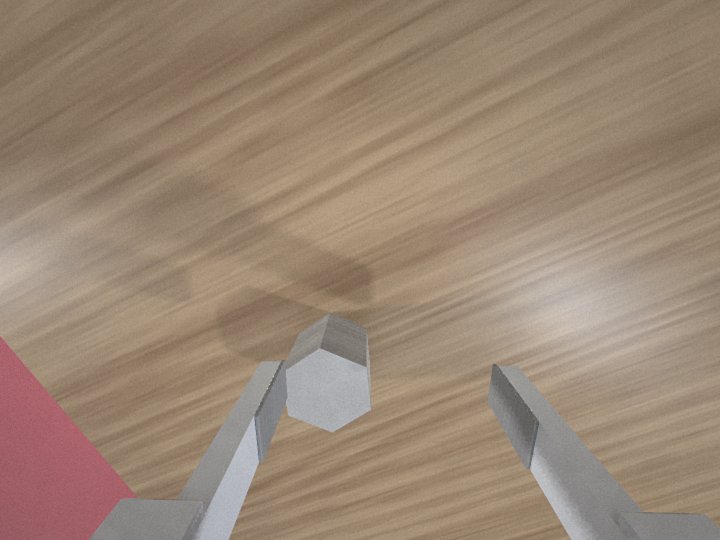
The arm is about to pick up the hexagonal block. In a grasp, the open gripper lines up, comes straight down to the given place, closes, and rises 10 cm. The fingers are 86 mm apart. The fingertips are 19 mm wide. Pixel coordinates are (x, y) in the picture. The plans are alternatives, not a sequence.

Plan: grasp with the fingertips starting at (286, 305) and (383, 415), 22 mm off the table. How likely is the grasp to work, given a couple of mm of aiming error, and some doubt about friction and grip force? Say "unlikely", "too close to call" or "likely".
likely

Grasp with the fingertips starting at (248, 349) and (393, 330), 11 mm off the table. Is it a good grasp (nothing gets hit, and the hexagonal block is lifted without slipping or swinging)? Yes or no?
Yes

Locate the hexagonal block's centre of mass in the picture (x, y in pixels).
(331, 367)

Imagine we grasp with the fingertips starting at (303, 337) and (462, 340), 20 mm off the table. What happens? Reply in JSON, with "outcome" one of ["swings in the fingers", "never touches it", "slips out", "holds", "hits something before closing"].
{"outcome": "hits something before closing"}

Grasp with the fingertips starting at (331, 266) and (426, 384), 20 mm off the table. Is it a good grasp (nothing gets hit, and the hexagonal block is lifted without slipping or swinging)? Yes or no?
No

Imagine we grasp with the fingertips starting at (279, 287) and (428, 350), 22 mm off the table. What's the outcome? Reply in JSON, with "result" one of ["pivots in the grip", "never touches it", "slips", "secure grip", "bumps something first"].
{"result": "never touches it"}

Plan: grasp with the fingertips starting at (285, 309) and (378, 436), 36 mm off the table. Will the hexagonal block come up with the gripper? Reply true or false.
true

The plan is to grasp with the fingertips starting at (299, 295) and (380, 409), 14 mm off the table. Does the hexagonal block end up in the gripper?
Yes.

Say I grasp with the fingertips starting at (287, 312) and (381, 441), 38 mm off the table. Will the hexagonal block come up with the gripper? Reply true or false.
true

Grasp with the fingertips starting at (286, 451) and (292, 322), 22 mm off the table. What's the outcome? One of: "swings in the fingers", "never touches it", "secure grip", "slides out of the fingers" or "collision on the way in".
slides out of the fingers

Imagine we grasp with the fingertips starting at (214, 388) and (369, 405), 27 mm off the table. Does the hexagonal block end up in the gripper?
No
